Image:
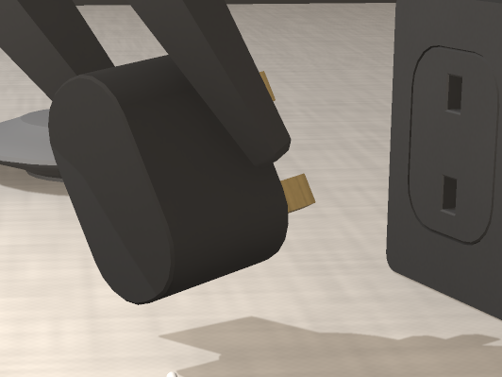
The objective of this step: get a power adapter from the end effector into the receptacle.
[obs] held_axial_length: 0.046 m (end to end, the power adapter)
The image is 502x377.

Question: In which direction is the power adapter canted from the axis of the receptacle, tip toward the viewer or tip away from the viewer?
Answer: away

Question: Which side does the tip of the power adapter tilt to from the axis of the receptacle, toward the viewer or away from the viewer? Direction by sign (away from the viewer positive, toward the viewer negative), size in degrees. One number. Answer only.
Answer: 16.2

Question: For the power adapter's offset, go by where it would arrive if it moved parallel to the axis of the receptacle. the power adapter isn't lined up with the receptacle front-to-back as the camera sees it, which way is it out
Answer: forward, toward the camera

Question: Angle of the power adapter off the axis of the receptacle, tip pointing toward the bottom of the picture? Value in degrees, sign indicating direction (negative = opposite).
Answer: -8.7

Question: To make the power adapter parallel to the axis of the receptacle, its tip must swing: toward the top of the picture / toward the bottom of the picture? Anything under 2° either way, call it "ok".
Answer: down

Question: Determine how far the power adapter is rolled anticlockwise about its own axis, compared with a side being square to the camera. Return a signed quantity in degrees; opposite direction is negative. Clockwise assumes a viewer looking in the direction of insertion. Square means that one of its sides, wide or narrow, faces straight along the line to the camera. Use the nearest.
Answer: 8.2

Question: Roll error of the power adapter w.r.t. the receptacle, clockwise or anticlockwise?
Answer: anticlockwise

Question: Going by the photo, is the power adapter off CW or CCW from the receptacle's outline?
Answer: It's off 26.1° CCW.

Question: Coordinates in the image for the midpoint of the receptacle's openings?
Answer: (450, 145)

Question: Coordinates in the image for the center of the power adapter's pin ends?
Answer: (285, 139)

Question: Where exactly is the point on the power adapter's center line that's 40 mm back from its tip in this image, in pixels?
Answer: (132, 184)

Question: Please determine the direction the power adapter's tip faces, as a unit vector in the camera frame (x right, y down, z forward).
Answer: [0.74, -0.29, 0.61]

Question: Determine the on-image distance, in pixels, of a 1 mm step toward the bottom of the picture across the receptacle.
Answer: 4.7

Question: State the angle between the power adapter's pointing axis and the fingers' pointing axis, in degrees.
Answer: 71.7°

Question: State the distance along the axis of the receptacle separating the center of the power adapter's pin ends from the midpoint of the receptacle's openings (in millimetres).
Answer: 42 mm

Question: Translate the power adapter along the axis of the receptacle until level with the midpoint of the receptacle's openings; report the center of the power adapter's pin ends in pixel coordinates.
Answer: (458, 125)

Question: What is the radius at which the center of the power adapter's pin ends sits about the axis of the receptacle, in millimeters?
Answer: 5 mm
